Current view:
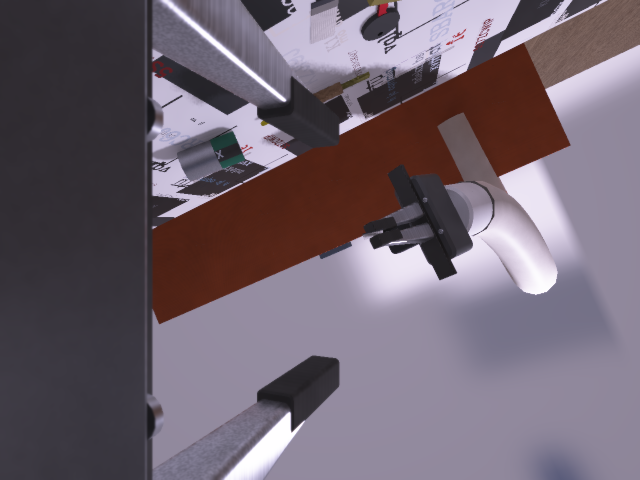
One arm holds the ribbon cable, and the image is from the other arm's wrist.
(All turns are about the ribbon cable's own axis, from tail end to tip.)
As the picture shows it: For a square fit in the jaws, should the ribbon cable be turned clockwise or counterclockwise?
counterclockwise
